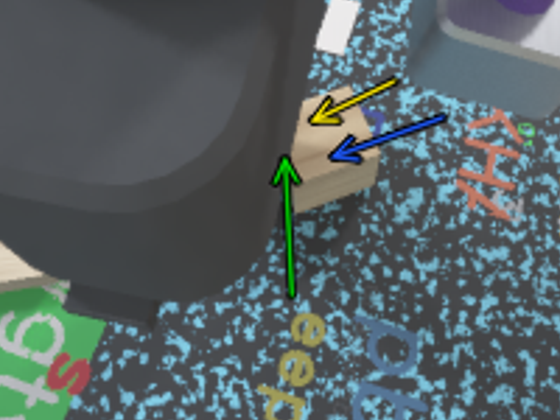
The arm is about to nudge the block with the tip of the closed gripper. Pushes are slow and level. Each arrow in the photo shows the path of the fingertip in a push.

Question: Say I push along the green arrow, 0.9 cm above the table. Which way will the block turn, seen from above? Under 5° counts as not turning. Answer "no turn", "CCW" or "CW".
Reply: CW
